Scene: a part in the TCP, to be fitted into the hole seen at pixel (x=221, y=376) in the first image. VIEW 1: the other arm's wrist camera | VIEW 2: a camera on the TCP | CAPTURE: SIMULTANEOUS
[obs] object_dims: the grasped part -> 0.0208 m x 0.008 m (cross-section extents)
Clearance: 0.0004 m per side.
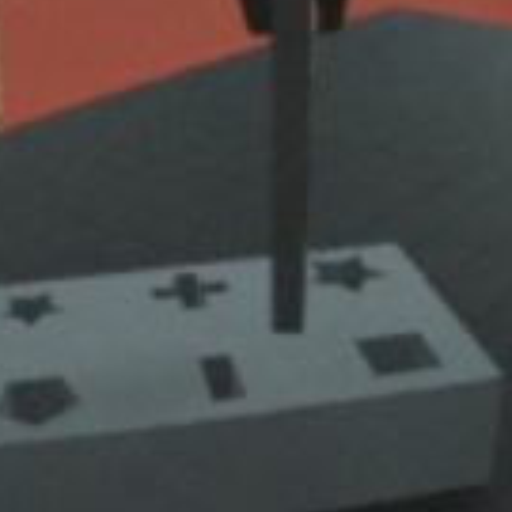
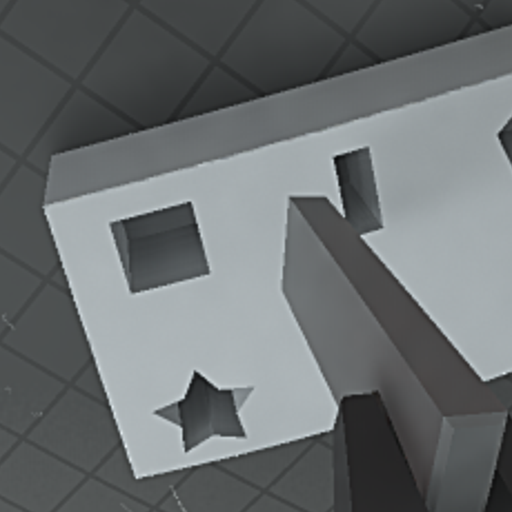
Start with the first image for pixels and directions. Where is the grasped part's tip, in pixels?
(289, 311)
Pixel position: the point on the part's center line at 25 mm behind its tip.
(290, 224)
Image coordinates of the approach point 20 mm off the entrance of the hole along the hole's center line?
(219, 308)
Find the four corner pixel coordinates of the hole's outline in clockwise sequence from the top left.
(197, 357), (230, 353), (247, 397), (212, 401)
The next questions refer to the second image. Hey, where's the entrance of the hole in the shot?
(359, 193)
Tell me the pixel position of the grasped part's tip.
(302, 242)
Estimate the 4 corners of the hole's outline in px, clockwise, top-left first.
(332, 156), (368, 146), (383, 228), (348, 238)
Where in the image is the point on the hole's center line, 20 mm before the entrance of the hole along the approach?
(384, 227)
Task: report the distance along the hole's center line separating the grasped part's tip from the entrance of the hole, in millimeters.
17.5 mm
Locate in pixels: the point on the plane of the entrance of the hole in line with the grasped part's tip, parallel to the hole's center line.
(286, 210)
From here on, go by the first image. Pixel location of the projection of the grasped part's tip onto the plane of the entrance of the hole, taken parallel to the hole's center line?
(288, 370)
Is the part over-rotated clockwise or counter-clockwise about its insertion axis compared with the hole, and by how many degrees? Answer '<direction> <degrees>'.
clockwise 17
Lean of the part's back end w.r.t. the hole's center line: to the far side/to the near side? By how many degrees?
Near side, 7°
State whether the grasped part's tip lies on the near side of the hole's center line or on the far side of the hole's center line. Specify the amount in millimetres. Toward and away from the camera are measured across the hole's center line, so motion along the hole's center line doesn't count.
Far side, 2.7 mm
